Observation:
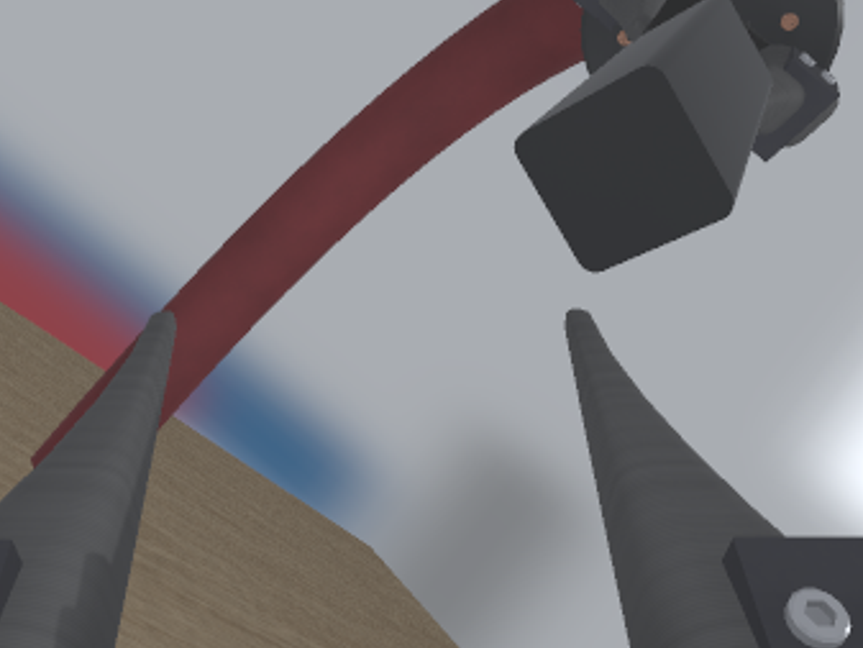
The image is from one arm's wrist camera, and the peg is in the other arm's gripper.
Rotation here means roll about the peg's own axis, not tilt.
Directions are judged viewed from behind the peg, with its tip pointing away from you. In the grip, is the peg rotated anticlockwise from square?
yes
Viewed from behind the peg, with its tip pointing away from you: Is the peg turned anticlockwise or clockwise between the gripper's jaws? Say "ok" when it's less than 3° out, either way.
anticlockwise
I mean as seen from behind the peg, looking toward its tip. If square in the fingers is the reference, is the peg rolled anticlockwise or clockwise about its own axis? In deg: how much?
anticlockwise, 18.8°
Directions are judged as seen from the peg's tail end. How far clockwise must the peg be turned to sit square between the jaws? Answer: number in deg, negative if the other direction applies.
+18.8
